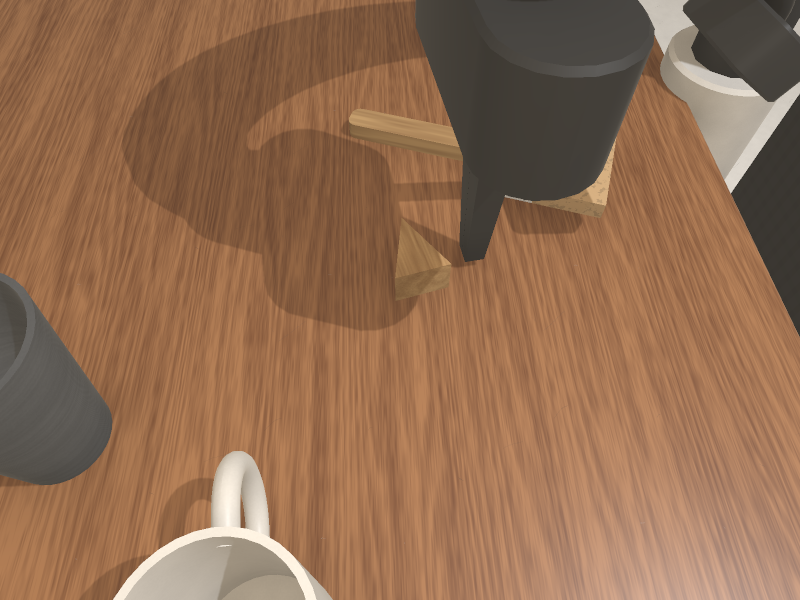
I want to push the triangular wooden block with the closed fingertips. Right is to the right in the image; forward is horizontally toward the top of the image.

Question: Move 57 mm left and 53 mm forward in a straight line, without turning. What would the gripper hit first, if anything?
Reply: Nothing
